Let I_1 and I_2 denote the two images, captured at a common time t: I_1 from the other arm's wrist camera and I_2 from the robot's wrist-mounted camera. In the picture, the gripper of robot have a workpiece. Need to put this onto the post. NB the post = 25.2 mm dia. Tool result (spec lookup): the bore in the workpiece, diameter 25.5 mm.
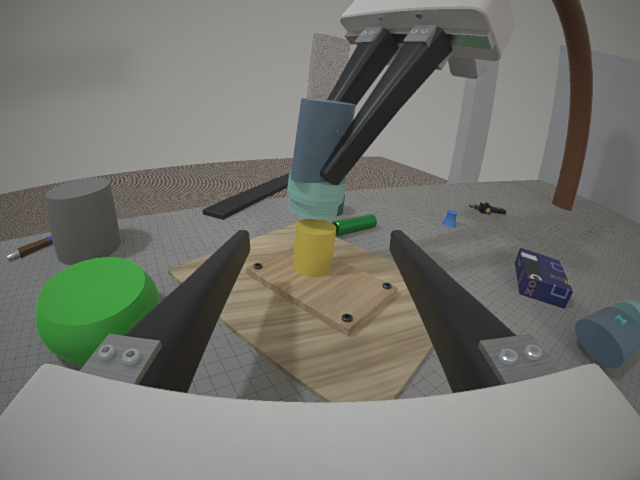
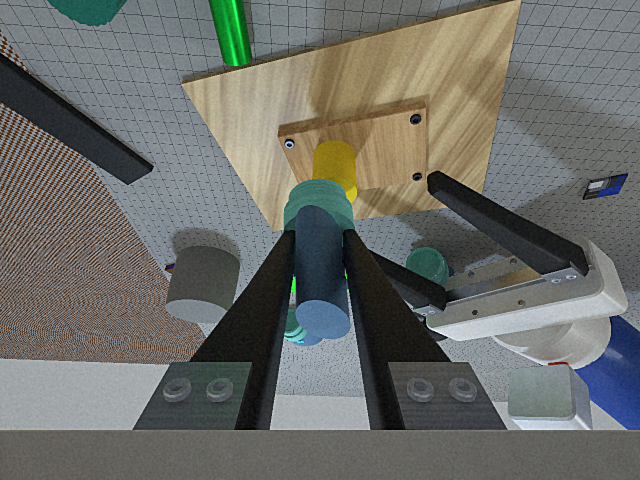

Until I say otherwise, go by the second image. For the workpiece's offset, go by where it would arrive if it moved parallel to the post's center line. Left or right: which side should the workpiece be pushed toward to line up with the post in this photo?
right

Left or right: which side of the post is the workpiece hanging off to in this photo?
left

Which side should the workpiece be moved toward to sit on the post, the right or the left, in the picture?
right

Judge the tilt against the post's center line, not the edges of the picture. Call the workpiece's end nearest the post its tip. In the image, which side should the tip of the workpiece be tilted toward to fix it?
Right

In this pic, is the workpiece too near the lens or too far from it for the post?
Too near

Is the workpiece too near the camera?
Yes
